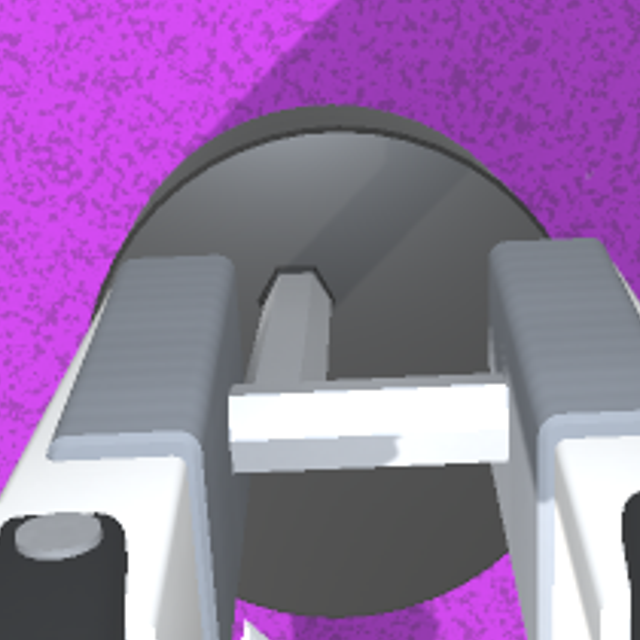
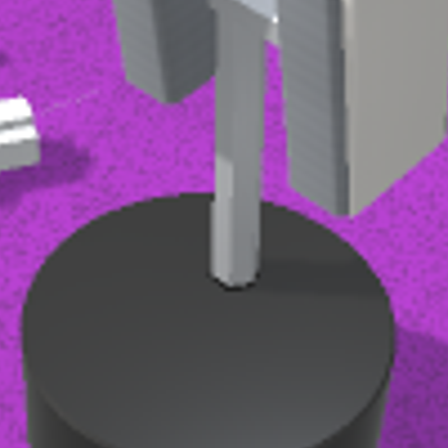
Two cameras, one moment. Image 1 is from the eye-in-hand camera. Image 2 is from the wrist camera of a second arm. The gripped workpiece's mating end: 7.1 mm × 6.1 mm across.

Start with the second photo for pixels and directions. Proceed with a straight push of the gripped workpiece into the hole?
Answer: No. Turn the gripped workpiece 3° clockwise, as seen from its back end. Then push it straight in.
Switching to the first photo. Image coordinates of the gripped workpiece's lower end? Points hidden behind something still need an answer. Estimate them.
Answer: (297, 301)
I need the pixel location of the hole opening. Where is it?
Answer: (296, 300)
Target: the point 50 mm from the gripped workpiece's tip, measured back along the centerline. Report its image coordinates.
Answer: (278, 425)
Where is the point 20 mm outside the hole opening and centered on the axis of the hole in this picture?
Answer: (298, 341)
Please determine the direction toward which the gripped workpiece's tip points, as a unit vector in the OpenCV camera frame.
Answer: [0.00, -0.27, 0.96]
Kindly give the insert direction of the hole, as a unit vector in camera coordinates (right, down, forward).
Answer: [-0.04, -0.27, 0.96]
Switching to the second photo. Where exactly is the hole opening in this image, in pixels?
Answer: (234, 273)
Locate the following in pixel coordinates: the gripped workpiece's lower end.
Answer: (235, 272)
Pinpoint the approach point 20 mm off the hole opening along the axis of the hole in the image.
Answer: (241, 175)
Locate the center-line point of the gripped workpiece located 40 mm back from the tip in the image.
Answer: (241, 59)
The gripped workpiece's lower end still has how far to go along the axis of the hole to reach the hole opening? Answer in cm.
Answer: 0.03 cm
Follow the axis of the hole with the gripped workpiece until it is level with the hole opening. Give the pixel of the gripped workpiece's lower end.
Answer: (235, 273)
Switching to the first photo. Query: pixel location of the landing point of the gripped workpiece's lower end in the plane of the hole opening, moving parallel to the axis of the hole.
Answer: (297, 300)
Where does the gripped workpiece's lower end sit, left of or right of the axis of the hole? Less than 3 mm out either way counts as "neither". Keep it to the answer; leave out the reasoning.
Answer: neither
